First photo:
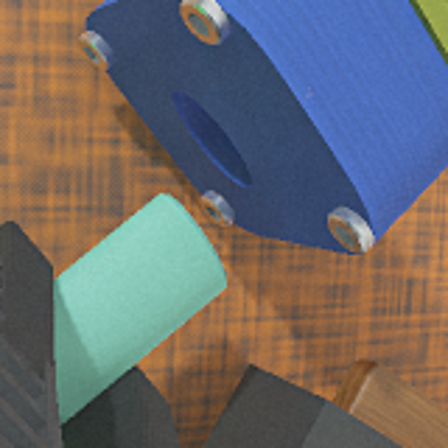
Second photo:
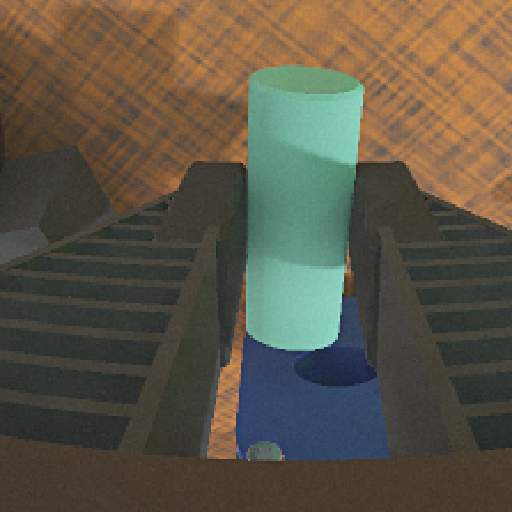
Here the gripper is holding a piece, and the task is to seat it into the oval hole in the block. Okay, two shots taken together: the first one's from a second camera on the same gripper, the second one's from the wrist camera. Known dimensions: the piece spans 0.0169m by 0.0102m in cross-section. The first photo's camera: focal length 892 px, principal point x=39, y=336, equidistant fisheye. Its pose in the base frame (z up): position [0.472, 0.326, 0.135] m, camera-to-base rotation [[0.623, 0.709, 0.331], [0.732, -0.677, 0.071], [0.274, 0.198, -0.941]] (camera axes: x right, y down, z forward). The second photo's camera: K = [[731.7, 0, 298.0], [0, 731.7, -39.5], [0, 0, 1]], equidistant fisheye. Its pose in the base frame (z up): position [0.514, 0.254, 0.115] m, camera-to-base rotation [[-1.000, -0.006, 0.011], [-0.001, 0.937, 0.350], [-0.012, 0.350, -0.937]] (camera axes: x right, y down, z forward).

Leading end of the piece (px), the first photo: x=197, y=238
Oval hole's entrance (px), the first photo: x=212, y=140
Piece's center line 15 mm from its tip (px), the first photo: x=113, y=307
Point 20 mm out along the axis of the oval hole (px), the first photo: x=107, y=235
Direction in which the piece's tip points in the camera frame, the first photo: [0.77, -0.63, 0.04]
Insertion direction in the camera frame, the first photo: [0.73, -0.68, 0.07]
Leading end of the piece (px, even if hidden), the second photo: x=291, y=332
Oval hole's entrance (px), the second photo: x=338, y=365
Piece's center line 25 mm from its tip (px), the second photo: x=297, y=229
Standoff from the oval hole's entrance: 10.4 mm
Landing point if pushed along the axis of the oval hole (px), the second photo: x=291, y=366
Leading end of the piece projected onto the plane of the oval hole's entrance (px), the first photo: x=248, y=189
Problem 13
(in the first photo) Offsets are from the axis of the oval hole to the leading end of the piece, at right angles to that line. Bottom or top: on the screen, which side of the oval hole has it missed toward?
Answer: bottom
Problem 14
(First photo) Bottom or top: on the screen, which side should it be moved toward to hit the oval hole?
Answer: top
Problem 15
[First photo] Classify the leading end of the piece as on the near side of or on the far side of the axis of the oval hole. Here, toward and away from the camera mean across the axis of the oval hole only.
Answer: Far side
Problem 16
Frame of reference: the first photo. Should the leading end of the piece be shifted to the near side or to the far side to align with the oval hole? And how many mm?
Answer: 2.8 mm to the near side
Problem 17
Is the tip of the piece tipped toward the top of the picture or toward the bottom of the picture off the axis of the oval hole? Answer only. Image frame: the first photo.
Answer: Down
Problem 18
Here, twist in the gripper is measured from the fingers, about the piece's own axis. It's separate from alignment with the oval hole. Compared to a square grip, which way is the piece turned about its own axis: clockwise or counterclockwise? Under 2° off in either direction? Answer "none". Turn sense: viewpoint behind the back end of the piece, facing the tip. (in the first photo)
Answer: Clockwise
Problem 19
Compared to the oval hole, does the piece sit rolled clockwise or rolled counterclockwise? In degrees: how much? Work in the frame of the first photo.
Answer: 7° clockwise
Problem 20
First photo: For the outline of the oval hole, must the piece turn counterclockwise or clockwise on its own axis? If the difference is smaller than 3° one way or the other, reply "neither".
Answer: Counterclockwise
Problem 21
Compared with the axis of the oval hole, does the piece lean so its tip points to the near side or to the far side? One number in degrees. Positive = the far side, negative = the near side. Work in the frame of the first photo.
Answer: -2
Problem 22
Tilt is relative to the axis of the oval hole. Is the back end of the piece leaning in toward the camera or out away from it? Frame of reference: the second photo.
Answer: away
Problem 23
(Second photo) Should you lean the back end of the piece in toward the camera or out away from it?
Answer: toward
